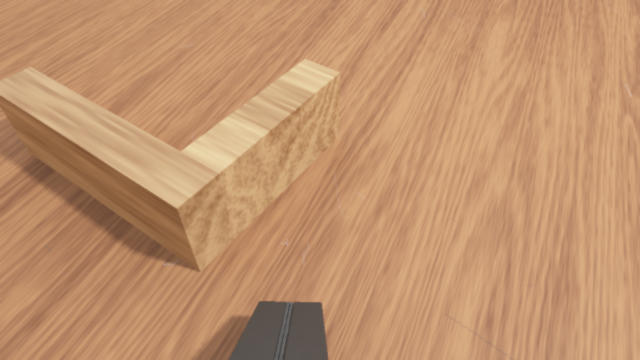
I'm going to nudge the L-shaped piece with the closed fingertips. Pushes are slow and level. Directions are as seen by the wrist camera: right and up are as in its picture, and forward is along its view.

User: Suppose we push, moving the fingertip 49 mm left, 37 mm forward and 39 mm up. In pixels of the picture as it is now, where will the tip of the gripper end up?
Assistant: (161, 185)

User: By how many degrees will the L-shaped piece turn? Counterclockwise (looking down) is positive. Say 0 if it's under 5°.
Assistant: -25

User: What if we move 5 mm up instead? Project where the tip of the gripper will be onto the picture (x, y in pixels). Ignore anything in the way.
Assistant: (290, 308)
